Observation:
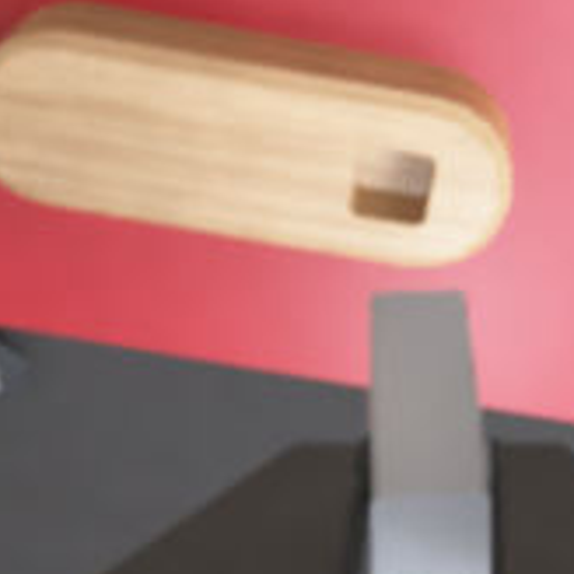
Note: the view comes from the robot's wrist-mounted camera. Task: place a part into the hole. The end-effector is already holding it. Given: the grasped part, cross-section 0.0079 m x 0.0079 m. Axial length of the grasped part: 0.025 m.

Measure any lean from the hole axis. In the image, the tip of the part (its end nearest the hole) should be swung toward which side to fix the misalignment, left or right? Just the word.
right

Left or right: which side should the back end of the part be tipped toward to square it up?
Left

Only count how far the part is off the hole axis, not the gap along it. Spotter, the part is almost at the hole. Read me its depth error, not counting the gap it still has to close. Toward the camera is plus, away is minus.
+5.8 mm

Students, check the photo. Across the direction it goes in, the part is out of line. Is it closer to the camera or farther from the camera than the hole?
Closer

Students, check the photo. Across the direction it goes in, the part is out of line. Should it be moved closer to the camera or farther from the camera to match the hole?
Farther

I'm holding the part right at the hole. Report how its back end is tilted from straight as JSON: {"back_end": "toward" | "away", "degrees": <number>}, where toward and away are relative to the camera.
{"back_end": "away", "degrees": 5}

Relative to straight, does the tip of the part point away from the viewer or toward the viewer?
toward

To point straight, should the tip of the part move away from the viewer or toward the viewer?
away

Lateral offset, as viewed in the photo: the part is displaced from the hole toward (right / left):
Right

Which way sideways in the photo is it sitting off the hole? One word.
right

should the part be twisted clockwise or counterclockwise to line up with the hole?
clockwise
